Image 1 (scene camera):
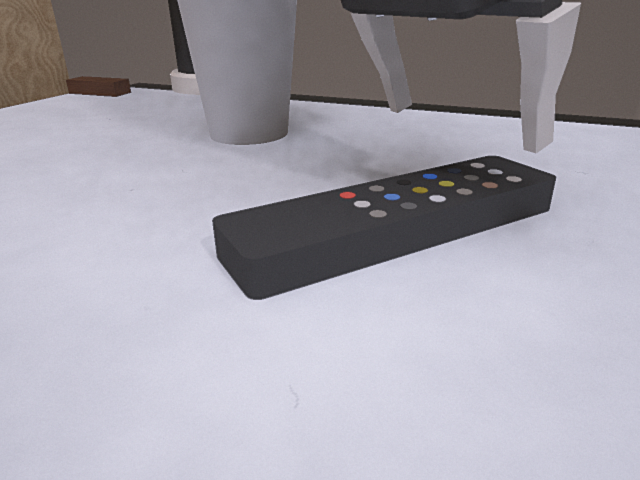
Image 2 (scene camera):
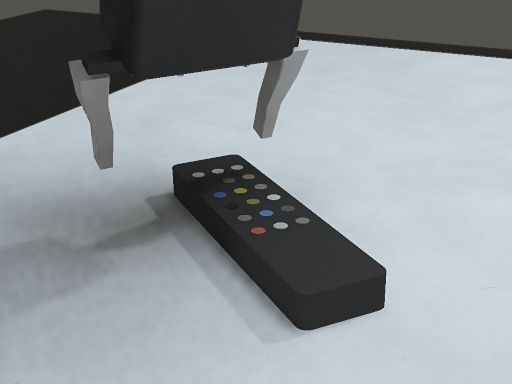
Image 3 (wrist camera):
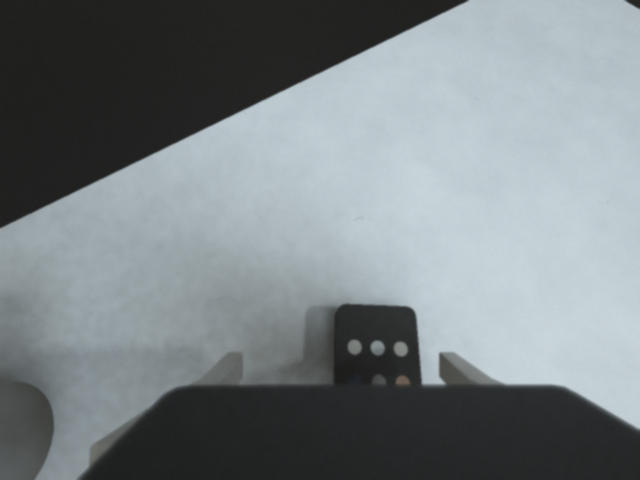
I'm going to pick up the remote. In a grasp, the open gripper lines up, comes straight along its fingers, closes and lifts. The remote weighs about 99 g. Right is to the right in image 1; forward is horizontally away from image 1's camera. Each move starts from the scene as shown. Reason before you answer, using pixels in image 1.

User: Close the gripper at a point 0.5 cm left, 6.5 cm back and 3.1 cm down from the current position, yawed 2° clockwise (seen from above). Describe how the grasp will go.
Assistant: Open fingertips: [414, 201] and [570, 281]
Their height above the table: 0.8 cm
Way in: a finger hits the remote at [392, 182].
Answer: A finger hits the remote on the way in.

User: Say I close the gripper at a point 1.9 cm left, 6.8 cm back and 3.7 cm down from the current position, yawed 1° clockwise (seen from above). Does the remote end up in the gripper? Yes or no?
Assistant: Open fingertips: [385, 214] and [532, 299]
Their height above the table: 0.2 cm
Way in: a finger hits the remote at [359, 186].
Answer: No

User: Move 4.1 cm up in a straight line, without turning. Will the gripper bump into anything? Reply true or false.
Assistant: Path of the gripper's tip: [460, 123] to [470, 37]
Height above the table: 3.9 cm to 8.0 cm
Nothing is in the way.
Answer: false

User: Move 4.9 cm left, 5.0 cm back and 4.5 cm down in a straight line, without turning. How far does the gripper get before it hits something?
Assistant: Path of the gripper's tip: [460, 123] to [370, 248]
Height above the table: 3.9 cm to -0.6 cm
After 6.8 cm, a finger hits the table at [455, 277].
Answer: About 6.8 cm

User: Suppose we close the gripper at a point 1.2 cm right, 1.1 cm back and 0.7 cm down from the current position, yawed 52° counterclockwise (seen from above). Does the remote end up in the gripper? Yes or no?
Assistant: Open fingertips: [400, 140] and [578, 144]
Their height above the table: 3.2 cm
Way in: clear.
Between the pads: nothing. They close 1.3 cm short of it.
Answer: No
